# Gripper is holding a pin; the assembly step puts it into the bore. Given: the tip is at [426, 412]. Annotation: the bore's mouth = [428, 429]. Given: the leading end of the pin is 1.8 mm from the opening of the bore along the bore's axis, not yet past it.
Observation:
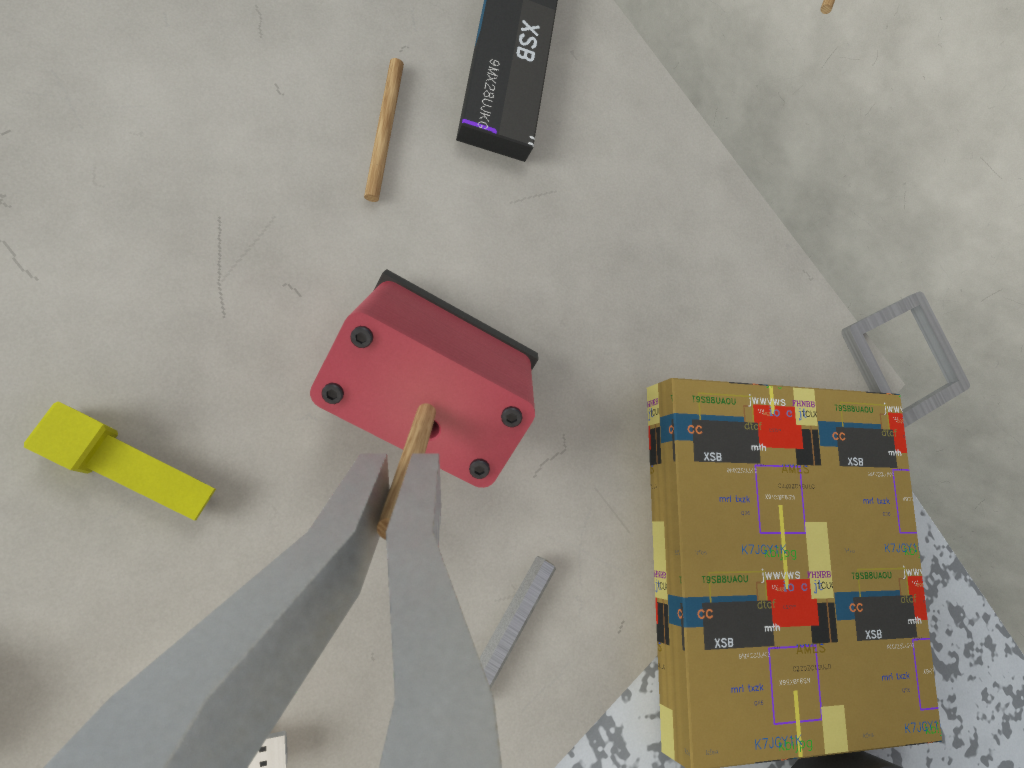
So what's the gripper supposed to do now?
Shift the pin 1.9 mm right and 5.3 mm to the far side. Then guide it straight in.
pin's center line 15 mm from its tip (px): [418, 437]
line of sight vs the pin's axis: 25°
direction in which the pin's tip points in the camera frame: [0.00, -0.36, 0.93]
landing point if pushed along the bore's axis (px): [427, 409]
